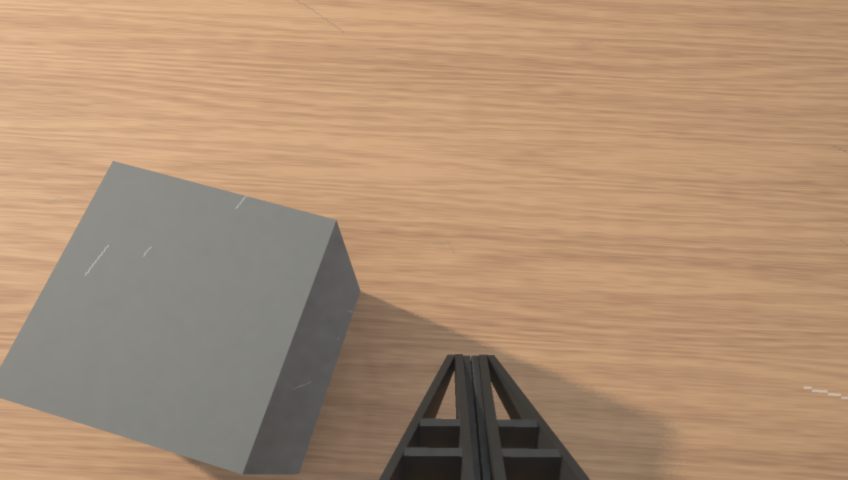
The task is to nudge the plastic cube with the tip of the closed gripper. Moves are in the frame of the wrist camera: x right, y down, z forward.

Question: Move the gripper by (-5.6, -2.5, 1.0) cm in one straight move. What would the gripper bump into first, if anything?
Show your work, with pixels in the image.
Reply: Path of the gripper's tip: (470, 362) to (225, 245)
Height above the table: 4.4 cm to 4.4 cm
After 3.0 cm, a finger hits the plastic cube at (268, 401).
Answer: The plastic cube

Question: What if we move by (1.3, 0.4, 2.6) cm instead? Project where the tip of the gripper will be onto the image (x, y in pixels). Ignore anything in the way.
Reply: (513, 356)

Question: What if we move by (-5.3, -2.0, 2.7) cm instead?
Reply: (259, 262)
